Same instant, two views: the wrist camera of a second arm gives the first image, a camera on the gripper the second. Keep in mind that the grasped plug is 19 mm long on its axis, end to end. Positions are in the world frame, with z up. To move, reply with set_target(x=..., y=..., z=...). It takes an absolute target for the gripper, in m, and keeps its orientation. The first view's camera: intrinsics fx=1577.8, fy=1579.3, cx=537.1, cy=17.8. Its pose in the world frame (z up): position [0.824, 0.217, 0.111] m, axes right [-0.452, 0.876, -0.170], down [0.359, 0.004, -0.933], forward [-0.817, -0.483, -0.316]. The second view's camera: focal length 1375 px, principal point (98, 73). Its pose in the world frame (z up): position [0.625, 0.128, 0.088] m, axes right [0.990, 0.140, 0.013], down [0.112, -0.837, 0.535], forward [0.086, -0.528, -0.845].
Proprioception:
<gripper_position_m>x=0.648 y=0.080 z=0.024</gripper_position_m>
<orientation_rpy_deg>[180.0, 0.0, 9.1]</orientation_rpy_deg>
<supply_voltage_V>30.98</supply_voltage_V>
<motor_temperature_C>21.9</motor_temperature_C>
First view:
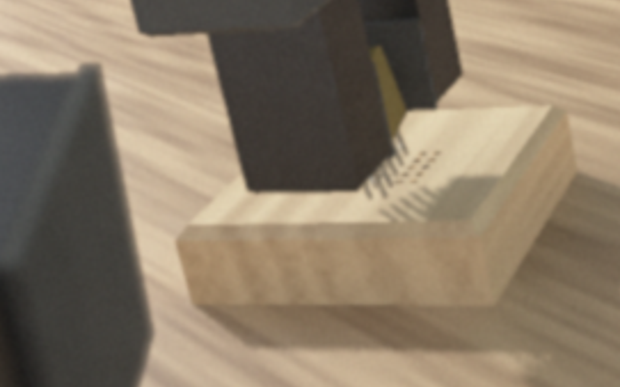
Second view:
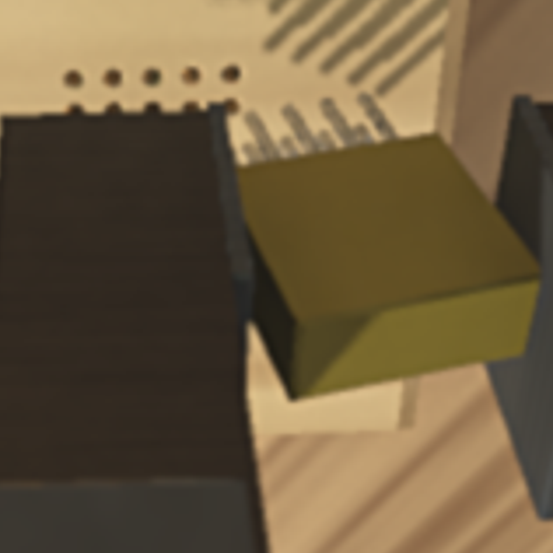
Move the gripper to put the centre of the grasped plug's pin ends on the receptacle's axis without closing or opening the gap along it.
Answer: set_target(x=0.640, y=0.080, z=0.024)
